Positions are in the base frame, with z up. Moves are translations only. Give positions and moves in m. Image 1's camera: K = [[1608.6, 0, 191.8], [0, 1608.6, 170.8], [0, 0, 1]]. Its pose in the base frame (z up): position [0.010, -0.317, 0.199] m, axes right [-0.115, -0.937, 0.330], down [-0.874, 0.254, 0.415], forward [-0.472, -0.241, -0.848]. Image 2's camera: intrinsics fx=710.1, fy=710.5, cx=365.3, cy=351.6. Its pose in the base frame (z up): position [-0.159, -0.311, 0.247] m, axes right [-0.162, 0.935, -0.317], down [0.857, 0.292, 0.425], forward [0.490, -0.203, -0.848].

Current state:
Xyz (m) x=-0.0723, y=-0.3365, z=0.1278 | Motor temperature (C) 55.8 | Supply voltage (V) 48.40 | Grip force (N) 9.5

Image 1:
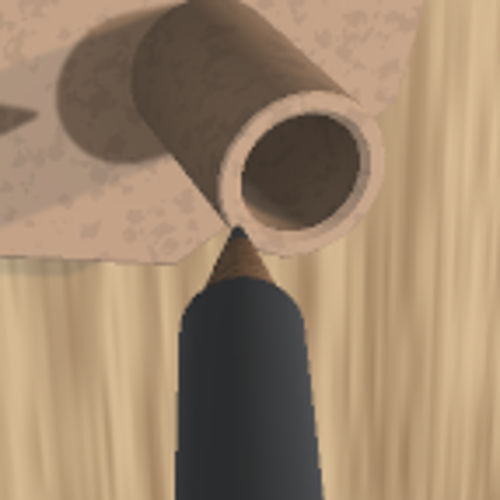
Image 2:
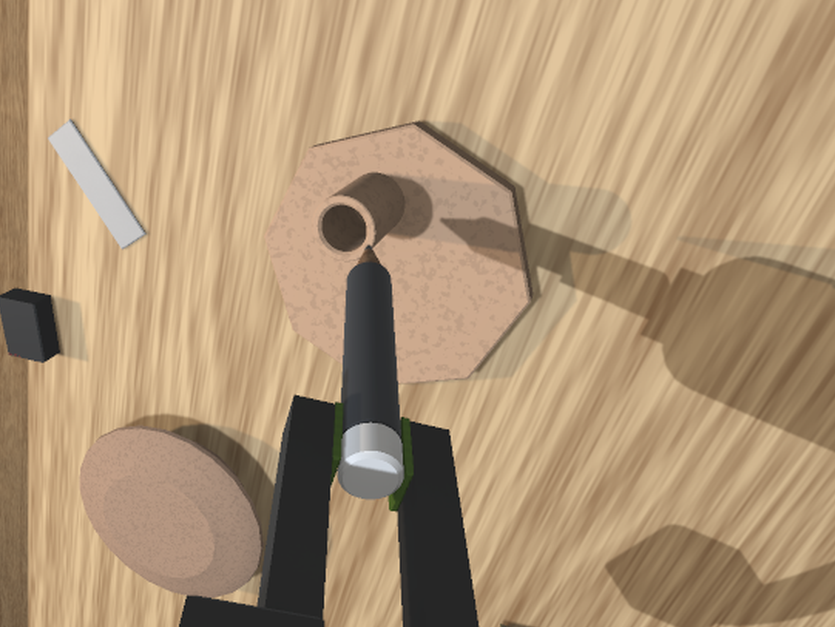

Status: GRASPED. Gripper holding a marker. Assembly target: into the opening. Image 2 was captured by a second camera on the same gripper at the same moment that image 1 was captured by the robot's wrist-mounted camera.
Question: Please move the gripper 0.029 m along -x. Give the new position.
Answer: x=-0.1013, y=-0.3365, z=0.1278
